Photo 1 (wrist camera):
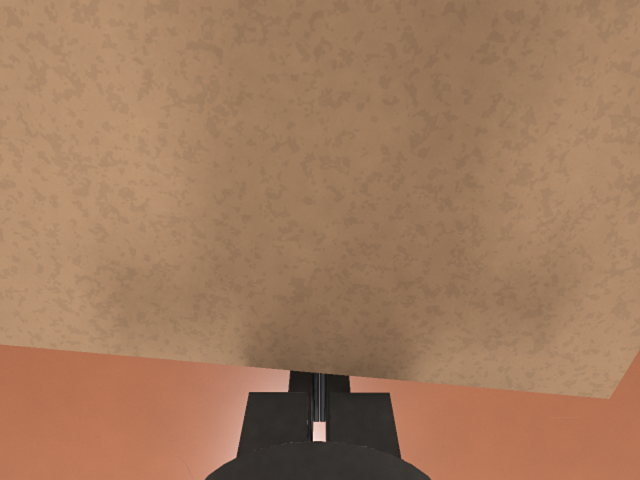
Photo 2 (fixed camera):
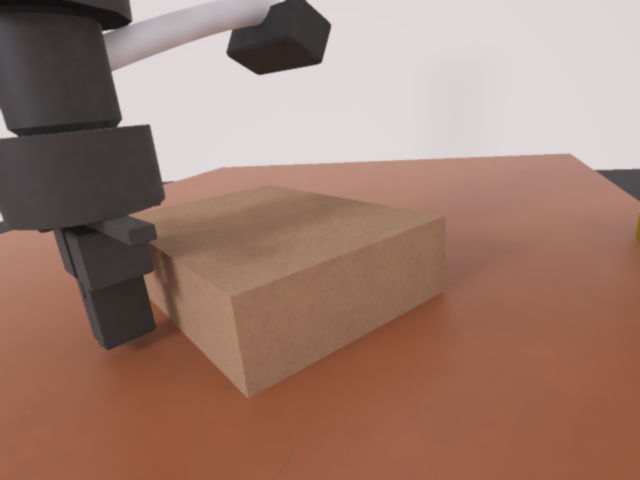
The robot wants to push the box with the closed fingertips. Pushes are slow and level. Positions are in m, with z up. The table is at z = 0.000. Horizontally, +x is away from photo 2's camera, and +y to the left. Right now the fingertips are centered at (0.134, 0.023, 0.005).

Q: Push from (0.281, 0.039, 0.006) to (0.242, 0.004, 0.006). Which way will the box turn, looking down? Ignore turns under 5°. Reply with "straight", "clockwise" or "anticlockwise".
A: straight
